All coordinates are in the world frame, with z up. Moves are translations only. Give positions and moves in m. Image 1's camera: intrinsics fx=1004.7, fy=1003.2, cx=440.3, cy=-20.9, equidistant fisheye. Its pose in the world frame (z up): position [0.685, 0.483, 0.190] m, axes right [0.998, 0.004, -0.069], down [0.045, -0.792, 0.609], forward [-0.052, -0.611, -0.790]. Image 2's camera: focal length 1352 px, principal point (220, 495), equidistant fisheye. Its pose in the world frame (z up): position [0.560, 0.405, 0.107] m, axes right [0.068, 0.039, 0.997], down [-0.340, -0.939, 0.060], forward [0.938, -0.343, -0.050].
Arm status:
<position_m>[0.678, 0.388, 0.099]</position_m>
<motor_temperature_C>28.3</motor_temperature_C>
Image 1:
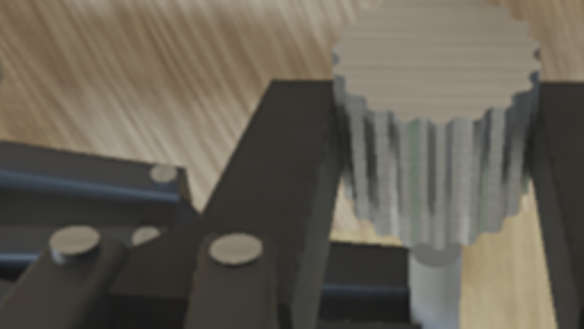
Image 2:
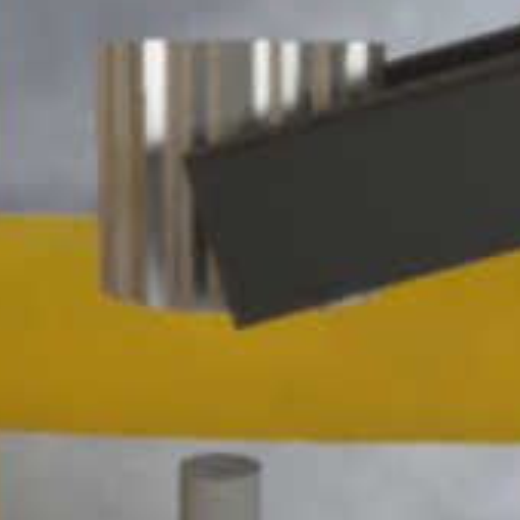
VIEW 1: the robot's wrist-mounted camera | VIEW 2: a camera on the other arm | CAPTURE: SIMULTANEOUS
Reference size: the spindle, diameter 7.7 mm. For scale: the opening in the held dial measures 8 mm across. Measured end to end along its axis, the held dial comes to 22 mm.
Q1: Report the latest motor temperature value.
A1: 28.3 C

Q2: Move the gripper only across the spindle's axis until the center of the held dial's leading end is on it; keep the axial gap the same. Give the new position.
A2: [0.678, 0.388, 0.097]

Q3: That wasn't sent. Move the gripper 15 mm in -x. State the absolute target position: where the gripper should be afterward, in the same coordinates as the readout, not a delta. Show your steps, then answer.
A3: Now at [0.678, 0.388, 0.099]
Move by [-0.015, 0.000, 0.000]
x: 0.678 - 0.015 = 0.663
y: 0.388 + 0.000 = 0.388
z: 0.099 + 0.000 = 0.099
Answer: [0.663, 0.388, 0.099]
